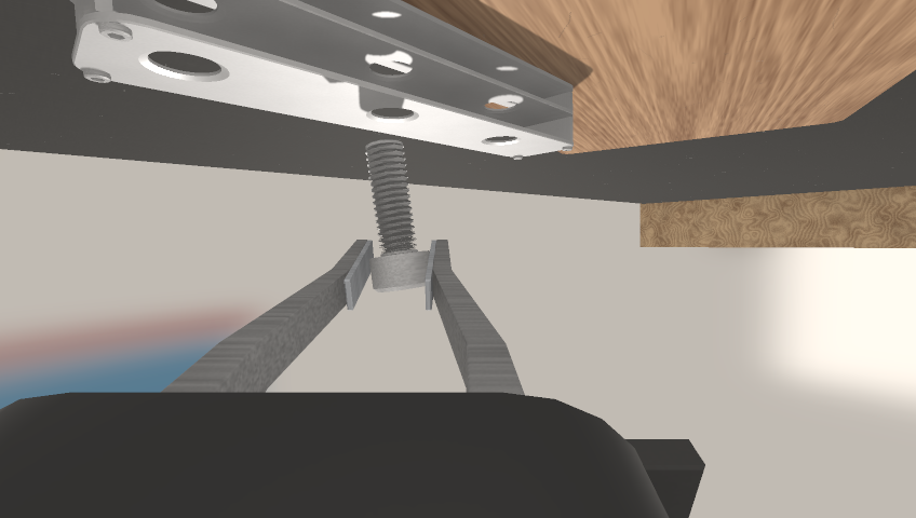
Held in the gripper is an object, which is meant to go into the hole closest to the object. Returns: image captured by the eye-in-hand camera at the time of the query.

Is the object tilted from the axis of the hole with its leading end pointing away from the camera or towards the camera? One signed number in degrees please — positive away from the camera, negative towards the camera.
4
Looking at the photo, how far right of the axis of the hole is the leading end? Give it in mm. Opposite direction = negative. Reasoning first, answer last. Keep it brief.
Leading end at (384, 144), hole at (392, 115)
Gap along the axis ≈ 11.8 mm
Pushed straight in, it lands at (382, 115)
Its miss has a component of 9.8 px left
Scale that way ≈ 2.48 px/mm
Offset = 9.8 / 2.48 = 4.0 mm
Answer: -4.0
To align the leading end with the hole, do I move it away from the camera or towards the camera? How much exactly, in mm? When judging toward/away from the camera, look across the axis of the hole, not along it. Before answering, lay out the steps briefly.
Leading end at (384, 144), hole at (392, 115)
Gap along the axis ≈ 11.8 mm
Pushed straight in, it lands at (382, 115)
Its miss has a component of 0.1 px towards the camera
Scale that way ≈ 0.7 px/mm
Offset = 0.1 / 0.7 = 0.1 mm
Answer: away, 0.1 mm
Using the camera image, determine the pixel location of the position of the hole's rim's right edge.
(414, 116)
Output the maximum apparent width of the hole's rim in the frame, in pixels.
43 px
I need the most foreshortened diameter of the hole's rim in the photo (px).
12 px
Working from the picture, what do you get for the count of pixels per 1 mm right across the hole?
2.5
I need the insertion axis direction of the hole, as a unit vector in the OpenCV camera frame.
[-0.03, -1.00, -0.06]
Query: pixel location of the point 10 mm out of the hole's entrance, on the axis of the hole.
(393, 140)
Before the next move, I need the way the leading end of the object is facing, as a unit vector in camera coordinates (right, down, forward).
[-0.14, -0.99, 0.00]
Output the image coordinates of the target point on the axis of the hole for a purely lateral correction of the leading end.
(393, 145)
